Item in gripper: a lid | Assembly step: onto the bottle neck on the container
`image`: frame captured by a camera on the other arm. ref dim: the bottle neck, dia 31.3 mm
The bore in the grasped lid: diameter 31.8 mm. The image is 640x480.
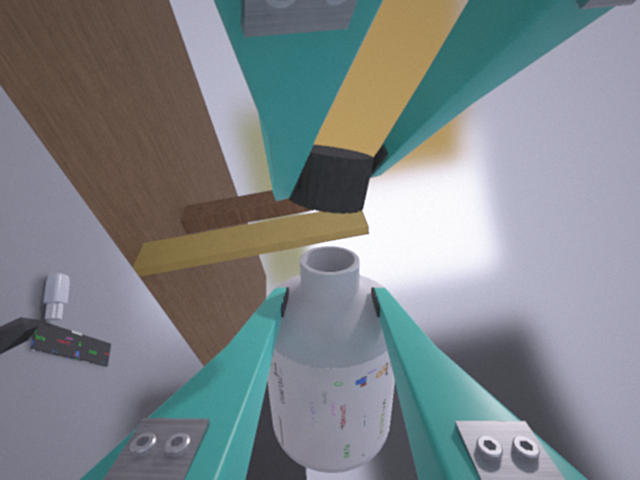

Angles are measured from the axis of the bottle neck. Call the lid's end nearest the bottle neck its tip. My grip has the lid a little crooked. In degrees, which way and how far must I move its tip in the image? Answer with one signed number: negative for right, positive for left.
-9°

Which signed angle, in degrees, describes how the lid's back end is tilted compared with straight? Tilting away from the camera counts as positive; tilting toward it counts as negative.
+4°

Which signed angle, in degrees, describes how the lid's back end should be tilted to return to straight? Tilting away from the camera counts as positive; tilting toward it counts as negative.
-4°

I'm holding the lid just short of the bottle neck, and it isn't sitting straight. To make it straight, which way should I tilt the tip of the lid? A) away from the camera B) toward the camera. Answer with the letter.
A

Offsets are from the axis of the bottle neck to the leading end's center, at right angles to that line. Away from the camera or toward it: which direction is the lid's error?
Away from the camera.

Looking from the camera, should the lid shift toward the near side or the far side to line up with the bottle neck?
Near side

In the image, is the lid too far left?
Yes
